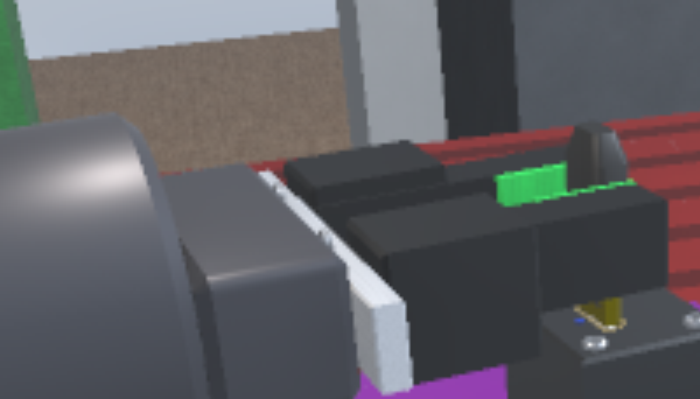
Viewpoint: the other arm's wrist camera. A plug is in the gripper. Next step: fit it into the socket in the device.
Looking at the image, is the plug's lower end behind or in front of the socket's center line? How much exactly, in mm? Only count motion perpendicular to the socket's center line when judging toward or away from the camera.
0.1 mm behind
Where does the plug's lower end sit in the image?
(601,316)
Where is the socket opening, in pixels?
(601,316)
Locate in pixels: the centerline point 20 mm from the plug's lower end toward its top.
(598,226)
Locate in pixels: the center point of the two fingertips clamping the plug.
(616,211)
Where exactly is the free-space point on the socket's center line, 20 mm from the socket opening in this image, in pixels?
(599,227)
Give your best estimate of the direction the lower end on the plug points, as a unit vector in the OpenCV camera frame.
[0.07, 0.89, 0.44]
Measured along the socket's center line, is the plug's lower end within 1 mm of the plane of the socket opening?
yes
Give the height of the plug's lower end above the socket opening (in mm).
0.2
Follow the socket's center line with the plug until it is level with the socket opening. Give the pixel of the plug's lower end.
(601,316)
